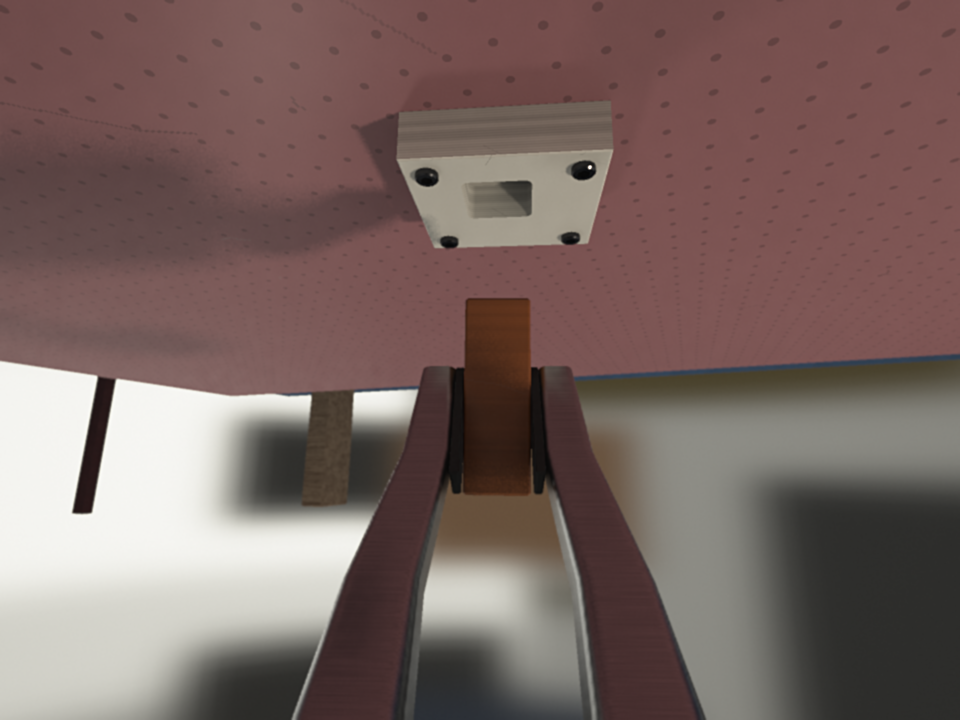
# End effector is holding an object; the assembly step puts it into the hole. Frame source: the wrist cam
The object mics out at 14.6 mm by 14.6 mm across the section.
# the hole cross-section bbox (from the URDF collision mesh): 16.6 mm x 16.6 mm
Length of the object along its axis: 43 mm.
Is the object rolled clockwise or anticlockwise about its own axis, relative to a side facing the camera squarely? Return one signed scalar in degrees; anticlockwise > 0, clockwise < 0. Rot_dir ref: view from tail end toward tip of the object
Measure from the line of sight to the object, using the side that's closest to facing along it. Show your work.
Across its tip, its midline runs from [469, 304] to [526, 304]
Square to the camera, that would run from [469, 304] to [526, 304]
So it's rolled about 0°
Answer: 0
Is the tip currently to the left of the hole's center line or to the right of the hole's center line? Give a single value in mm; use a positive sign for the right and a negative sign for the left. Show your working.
Tip at [497, 304], hole at [498, 200]
Gap along the axis ≈ 26.4 mm
Pushed straight in, it lands at [498, 203]
Its miss has a component of 0.1 px to the right
Scale that way ≈ 4.04 px/mm
Offset = 0.1 / 4.04 = 0.0 mm
Answer: 0.0
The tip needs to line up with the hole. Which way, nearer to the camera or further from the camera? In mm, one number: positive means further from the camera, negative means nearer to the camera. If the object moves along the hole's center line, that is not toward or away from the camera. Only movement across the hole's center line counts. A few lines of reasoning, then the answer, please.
Tip at [497, 304], hole at [498, 200]
Gap along the axis ≈ 26.4 mm
Pushed straight in, it lands at [498, 203]
Its miss has a component of 2.8 px further from the camera
Scale that way ≈ 2.13 px/mm
Offset = 2.8 / 2.13 = 1.3 mm
Answer: -1.3
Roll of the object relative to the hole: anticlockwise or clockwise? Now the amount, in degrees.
Clockwise, 3°
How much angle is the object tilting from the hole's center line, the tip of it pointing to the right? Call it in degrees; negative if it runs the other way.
0
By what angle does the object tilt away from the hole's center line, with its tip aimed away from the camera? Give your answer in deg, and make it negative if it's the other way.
-6
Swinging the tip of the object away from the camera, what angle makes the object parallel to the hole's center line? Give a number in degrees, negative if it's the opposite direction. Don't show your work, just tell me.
6
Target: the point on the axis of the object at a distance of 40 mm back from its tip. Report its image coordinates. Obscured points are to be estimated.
[496, 477]
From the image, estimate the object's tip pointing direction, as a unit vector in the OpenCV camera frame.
[0.01, -0.99, 0.13]
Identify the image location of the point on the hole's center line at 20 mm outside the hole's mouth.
[497, 277]
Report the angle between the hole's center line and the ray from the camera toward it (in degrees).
60°
